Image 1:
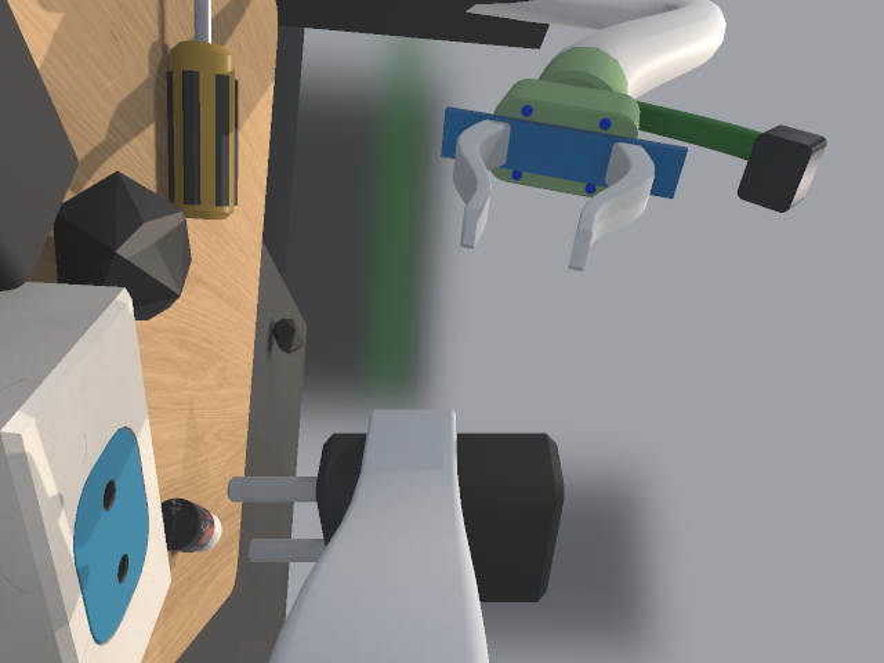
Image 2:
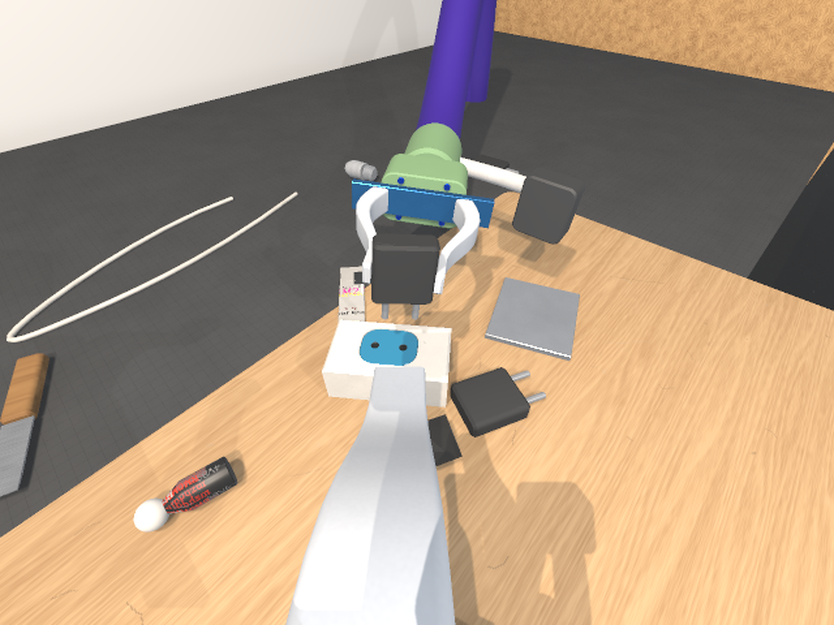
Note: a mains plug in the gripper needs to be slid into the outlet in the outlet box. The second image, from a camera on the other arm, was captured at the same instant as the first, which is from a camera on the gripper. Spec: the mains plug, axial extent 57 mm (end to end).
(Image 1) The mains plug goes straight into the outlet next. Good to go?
No. Tilt the mains plug's tail end 5.9° to the far side, pivoting on its leading end. Turn it 11.4° clockwise, as seen from its tail end. Move the mains plug 2.8 mm toward the bottom of the picture and 8.0 mm to the far side. Then slide it straight in.

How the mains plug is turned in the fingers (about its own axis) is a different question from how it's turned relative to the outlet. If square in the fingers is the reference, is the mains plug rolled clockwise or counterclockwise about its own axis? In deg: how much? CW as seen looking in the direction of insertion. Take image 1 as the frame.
12.4° counterclockwise

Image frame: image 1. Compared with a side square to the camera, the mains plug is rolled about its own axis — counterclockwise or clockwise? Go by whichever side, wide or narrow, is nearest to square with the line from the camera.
clockwise
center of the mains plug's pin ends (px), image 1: (240, 521)
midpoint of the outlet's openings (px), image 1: (116, 533)
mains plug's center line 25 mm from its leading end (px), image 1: (375, 521)
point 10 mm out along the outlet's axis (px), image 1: (170, 534)
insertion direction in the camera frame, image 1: [-0.99, -0.05, -0.09]
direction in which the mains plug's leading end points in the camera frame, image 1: [-1.00, 0.00, 0.00]
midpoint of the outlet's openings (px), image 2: (389, 346)
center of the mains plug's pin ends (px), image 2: (399, 317)
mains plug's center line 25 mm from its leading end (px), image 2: (402, 287)
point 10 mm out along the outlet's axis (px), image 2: (388, 336)
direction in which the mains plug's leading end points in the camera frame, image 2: [-0.09, 0.74, 0.67]
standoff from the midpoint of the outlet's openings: 24.4 mm
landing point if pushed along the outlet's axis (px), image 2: (401, 343)
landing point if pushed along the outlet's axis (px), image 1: (103, 517)
